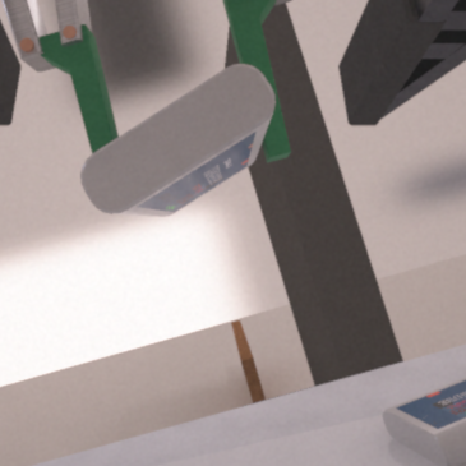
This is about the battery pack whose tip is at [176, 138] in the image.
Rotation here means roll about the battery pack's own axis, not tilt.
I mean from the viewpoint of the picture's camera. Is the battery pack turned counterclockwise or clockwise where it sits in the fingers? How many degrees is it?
Counterclockwise, 18 degrees
